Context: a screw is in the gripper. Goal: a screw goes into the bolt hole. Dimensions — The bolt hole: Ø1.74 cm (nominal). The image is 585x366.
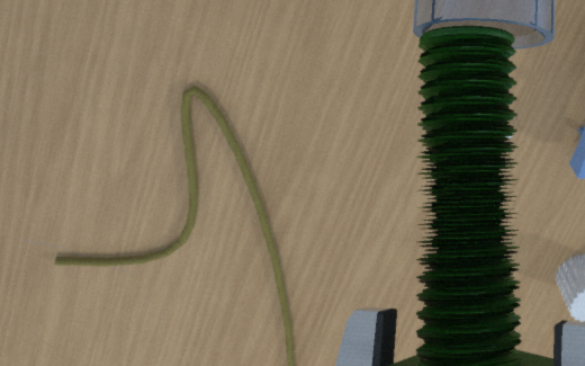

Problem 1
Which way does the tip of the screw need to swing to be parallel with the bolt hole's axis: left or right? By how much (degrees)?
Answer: Right, 3°
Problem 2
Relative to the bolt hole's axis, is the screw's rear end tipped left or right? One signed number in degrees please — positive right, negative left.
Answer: 3
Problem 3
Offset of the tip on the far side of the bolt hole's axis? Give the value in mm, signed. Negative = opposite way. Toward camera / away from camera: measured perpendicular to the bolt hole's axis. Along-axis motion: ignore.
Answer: -1
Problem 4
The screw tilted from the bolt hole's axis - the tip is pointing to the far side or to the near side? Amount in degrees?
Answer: Far side, 1°
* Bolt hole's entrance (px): [483, 35]
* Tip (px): [467, 36]
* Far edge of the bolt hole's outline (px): [482, 46]
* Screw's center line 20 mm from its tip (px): [468, 161]
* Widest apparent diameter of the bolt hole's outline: 106 px
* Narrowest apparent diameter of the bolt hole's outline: 23 px
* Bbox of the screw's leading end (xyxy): [422, 25, 511, 46]
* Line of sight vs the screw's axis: 77°
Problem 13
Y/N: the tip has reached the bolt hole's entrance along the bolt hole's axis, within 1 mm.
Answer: Yes
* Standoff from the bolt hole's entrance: 1 mm
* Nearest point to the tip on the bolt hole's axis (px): [483, 38]
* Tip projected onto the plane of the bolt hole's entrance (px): [467, 33]
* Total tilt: 3°
